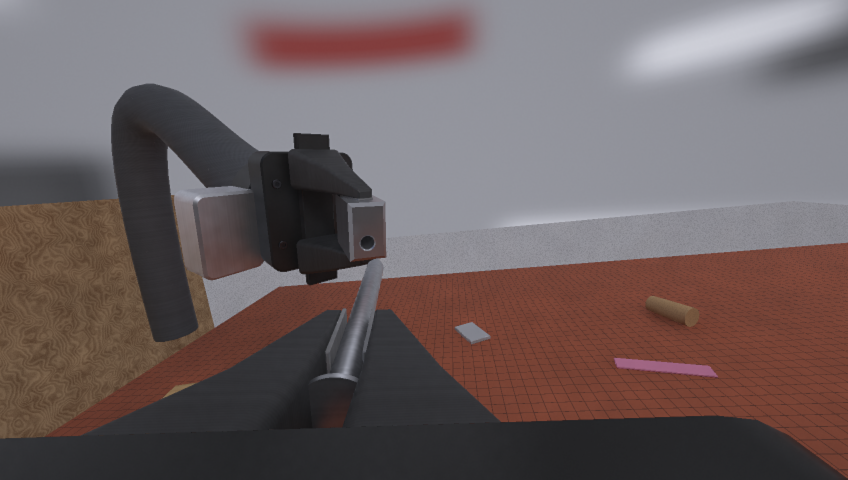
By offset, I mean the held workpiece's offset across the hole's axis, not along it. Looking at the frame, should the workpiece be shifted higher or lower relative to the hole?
Higher
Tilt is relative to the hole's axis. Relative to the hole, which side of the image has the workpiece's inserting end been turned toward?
Right
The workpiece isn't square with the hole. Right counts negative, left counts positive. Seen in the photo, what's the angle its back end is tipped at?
20°
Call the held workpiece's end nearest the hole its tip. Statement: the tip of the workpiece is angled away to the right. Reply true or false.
true
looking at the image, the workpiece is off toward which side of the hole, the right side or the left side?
the left side
